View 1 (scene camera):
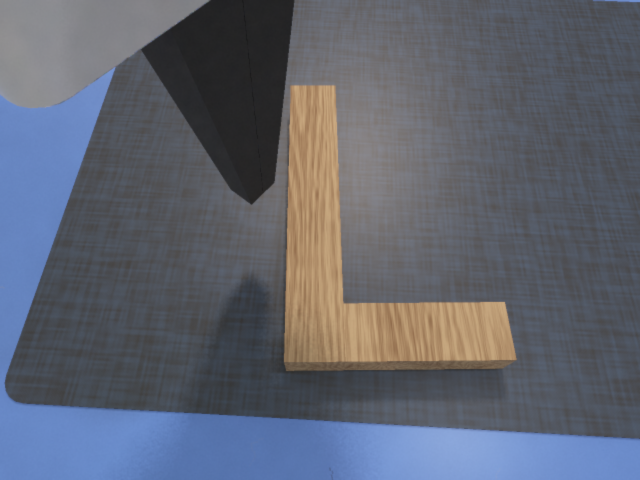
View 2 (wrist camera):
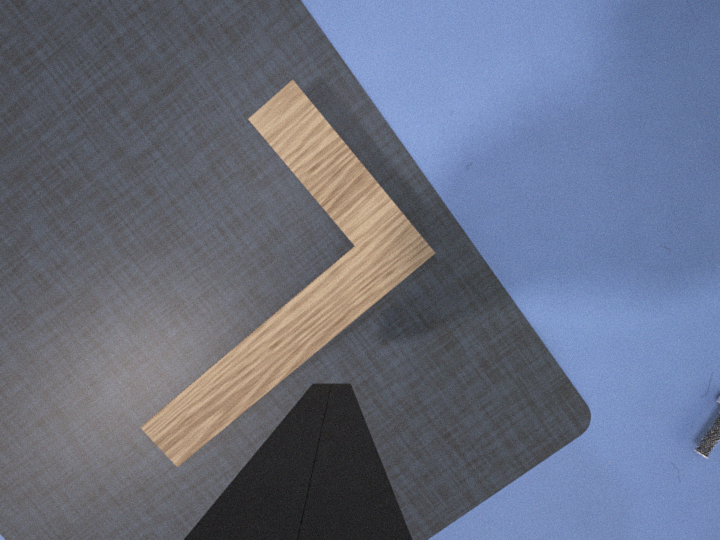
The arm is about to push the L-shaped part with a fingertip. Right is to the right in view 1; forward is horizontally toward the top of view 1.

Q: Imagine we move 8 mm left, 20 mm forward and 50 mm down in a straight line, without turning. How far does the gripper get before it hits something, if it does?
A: About 43 mm
